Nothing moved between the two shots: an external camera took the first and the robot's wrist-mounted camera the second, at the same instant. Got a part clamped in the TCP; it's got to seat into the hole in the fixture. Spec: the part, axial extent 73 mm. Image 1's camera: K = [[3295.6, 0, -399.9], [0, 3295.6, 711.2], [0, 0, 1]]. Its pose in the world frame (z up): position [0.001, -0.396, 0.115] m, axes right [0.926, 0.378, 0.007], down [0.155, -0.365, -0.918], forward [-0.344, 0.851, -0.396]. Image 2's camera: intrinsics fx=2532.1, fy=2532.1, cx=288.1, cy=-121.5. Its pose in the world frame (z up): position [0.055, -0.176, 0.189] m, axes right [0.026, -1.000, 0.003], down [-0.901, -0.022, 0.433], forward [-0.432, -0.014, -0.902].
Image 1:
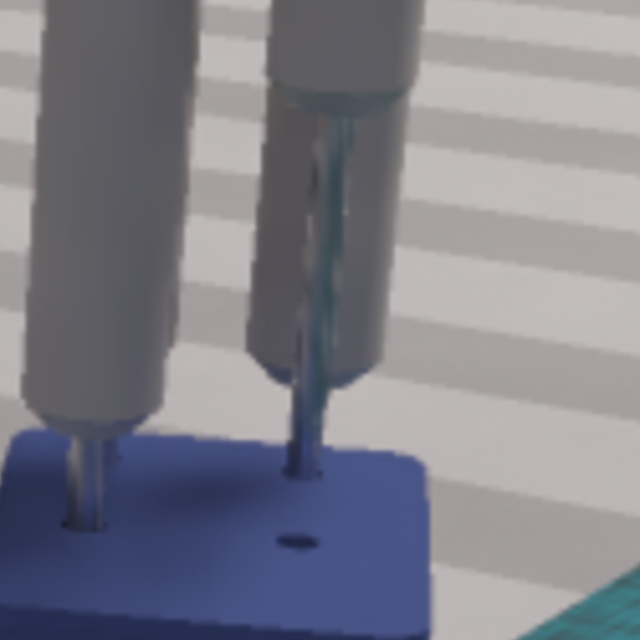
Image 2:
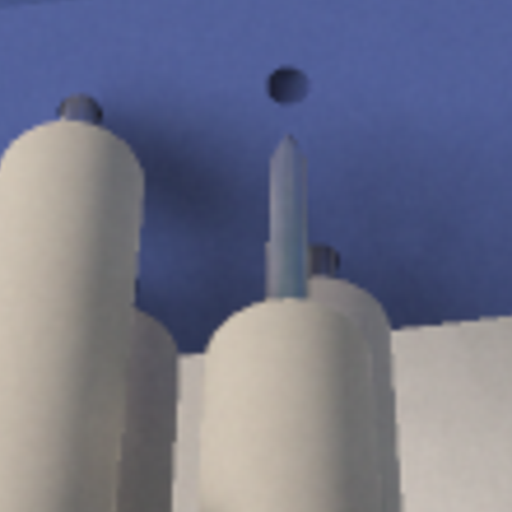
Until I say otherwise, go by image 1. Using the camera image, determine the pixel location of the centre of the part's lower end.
(304, 454)

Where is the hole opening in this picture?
(297, 541)

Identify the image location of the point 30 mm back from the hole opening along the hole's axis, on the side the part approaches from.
(338, 114)

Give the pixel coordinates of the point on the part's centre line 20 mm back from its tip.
(332, 167)

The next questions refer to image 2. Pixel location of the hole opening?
(288, 86)

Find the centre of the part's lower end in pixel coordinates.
(288, 134)

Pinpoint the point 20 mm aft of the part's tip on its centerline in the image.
(288, 308)

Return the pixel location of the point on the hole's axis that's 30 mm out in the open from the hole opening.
(289, 342)

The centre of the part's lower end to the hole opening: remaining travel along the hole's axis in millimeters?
6.4 mm

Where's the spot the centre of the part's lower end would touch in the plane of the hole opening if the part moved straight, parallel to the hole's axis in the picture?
(288, 87)

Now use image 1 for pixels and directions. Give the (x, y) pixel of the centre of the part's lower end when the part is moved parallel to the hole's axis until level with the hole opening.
(296, 541)

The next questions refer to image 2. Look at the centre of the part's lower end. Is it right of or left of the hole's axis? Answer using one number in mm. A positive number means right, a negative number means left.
0.0

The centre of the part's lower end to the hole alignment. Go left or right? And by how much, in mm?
0.0 mm
